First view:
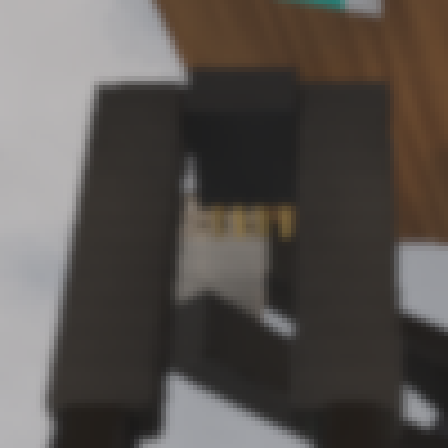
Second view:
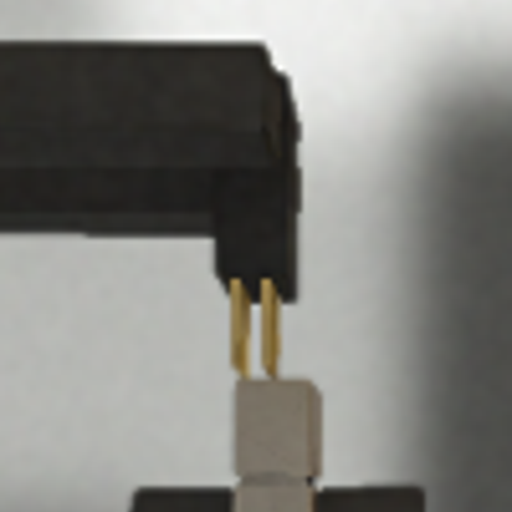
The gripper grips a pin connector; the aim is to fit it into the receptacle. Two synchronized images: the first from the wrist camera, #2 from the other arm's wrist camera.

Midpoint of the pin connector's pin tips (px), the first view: (253,226)
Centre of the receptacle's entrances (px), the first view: (216,216)
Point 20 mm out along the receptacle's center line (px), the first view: (213,99)
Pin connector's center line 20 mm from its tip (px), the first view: (242,110)
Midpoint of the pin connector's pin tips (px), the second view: (255,374)
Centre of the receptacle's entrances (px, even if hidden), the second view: (280,384)
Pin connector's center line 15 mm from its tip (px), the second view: (258,197)
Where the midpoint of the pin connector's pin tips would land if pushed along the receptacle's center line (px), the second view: (255,379)
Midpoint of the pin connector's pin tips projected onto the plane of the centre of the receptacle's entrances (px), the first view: (253,229)
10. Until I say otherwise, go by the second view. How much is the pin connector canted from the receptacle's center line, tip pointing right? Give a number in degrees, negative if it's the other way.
0
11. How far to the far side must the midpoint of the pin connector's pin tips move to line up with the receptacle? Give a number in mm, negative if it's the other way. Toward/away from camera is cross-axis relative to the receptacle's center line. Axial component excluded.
4.2
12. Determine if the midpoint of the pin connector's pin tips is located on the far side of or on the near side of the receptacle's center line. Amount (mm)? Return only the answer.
Near side, 4.2 mm
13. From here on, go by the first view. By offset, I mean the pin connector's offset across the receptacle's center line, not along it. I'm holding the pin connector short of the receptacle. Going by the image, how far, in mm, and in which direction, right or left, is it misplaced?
4.3 mm, right
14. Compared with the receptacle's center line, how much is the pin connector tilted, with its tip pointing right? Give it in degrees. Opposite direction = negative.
4
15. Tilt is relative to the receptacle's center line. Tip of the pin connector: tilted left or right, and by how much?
Right by 4°
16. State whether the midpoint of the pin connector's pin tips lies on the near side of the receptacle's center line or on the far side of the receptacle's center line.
Near side
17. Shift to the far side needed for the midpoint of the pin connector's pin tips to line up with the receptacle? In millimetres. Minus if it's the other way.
1.9
